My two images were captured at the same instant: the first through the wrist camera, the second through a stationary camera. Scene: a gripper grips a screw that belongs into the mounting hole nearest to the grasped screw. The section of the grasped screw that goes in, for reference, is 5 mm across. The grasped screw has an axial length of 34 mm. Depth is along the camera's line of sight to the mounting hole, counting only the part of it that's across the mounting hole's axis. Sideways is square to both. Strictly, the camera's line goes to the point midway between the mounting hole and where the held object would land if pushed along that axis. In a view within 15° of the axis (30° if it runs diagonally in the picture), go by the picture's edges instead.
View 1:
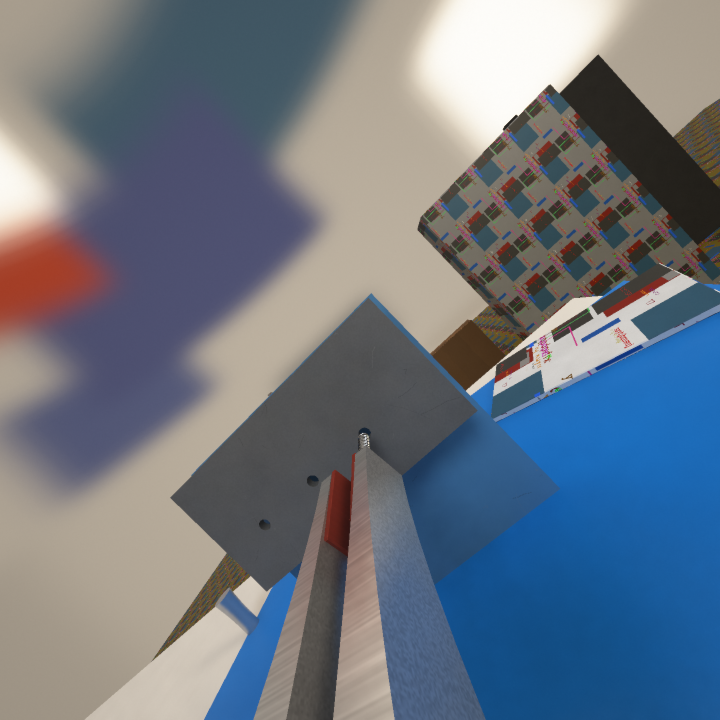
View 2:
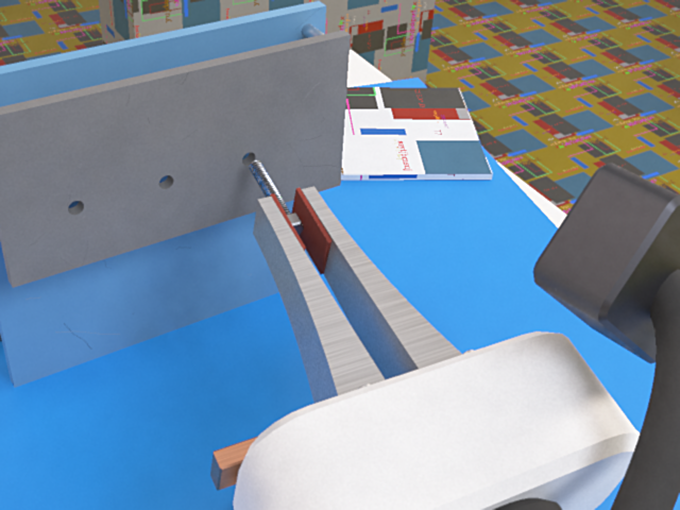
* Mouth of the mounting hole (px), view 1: [364, 433]
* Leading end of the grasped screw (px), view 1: [363, 437]
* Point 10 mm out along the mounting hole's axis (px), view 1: [362, 443]
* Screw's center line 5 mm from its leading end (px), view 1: [363, 445]
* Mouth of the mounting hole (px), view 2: [248, 158]
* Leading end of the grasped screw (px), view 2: [254, 164]
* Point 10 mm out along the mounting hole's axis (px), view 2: [262, 172]
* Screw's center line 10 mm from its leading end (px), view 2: [265, 183]
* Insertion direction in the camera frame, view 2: [-0.54, -0.54, 0.65]
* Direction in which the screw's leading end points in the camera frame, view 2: [-0.44, -0.72, 0.54]
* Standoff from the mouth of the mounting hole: 0.5 cm
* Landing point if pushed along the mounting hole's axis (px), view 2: [248, 158]
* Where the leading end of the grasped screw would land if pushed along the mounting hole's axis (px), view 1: [364, 433]
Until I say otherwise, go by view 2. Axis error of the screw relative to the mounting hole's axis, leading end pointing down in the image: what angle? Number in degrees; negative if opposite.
-12
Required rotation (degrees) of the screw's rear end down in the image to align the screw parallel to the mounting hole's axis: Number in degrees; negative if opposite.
-12
